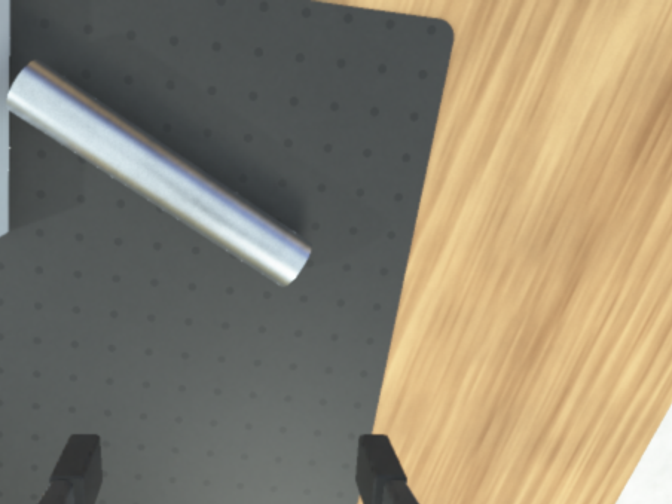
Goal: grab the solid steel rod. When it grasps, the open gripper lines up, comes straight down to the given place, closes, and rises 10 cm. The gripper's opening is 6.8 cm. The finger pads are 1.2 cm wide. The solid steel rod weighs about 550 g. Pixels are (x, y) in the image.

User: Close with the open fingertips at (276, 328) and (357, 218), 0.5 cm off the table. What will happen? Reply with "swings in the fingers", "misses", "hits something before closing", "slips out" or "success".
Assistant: misses
